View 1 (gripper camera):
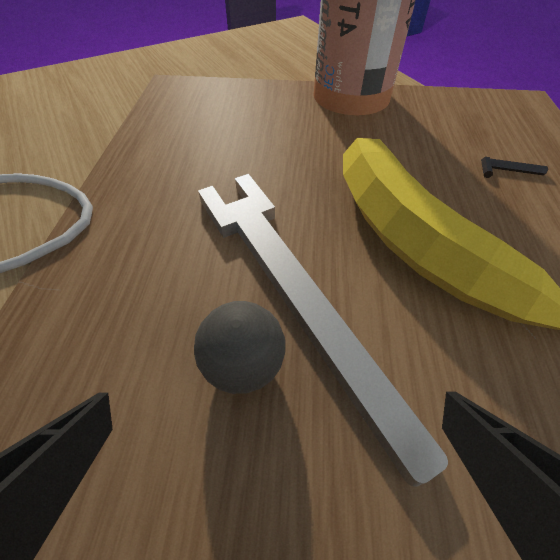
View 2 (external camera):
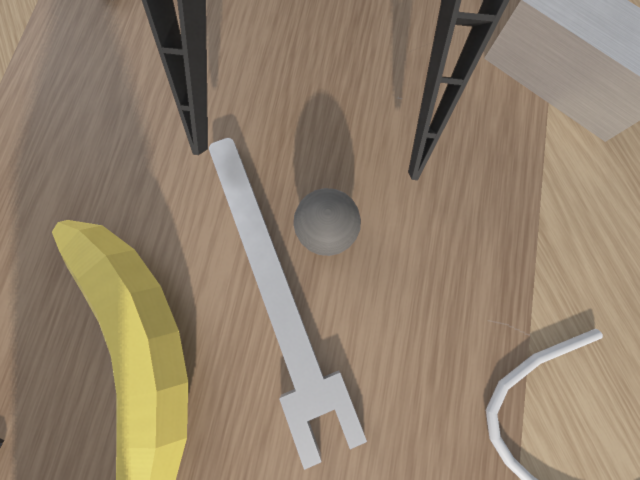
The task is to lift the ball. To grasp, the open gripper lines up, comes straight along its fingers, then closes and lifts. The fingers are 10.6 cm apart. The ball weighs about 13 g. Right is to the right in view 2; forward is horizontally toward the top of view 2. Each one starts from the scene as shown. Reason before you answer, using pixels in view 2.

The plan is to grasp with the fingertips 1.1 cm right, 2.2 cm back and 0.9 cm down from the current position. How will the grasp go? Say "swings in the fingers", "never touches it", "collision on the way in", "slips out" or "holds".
Open fingertips: (227, 198) and (429, 222)
Their height above the table: 1.7 cm
Way in: clear.
The fingers overlap it by 1.2 cm from their tips.
Width at the pads: 3.2 cm
Once gripped, the pads press on it about 20° from head-on.
Weight: about 13 g
Center of mass: (327, 222)
The pads can hold that.
Answer: holds

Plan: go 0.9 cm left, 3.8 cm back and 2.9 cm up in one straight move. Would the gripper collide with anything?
Path of the gripper's tip: (305, 163) to (280, 220)
Height above the table: 2.6 cm to 5.5 cm
Nothing is in the way.
Answer: No

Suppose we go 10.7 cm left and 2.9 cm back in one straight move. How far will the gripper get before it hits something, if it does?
Path of the gripper's tip: (305, 163) to (87, 219)
Height above the table: 2.6 cm to 2.6 cm
After 3.6 cm, a finger hits the ball at (342, 193).
Answer: About 3.6 cm

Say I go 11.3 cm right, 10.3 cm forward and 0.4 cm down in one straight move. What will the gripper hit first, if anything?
Path of the gripper's tip: (305, 163) to (501, 3)
Height above the table: 2.6 cm to 2.2 cm
After 6.9 cm, a finger hits the trapezoidal solid steel block at (540, 12).
Answer: The trapezoidal solid steel block

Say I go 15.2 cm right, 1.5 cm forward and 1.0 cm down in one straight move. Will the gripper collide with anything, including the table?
Path of the gripper's tip: (305, 163) to (583, 145)
Height above the table: 2.6 cm to 1.6 cm
After 8.5 cm, a finger hits the trapezoidal solid steel block at (622, 65).
Answer: Yes
